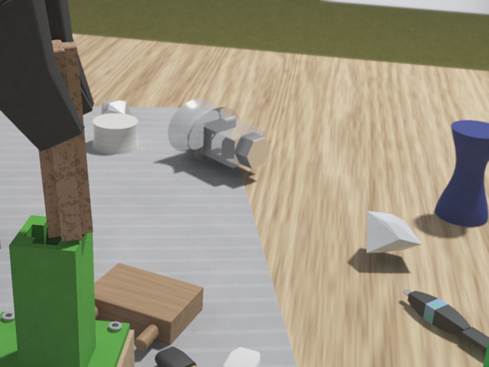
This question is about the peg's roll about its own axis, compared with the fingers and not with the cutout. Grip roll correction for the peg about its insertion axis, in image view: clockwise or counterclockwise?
clockwise
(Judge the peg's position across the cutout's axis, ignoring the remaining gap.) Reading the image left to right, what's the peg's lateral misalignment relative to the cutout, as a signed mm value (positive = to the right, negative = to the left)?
+7.1 mm
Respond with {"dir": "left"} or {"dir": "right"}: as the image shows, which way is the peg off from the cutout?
{"dir": "right"}
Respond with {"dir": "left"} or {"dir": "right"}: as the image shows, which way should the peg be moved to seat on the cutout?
{"dir": "left"}
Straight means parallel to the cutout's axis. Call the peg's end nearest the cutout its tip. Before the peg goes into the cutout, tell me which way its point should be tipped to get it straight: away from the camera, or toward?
Away
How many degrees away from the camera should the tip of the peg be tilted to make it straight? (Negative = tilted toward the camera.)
2°
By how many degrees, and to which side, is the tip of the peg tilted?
3° to the right
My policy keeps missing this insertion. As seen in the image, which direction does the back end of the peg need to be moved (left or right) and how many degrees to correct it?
Right, 3 degrees
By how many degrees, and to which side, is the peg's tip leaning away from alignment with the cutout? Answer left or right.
3 degrees, right
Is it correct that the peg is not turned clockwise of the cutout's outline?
Yes
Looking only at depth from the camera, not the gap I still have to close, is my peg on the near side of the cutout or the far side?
It's on the near side.
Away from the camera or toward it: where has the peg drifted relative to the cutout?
Toward it
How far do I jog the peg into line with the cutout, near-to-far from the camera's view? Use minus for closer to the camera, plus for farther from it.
+2.1 mm
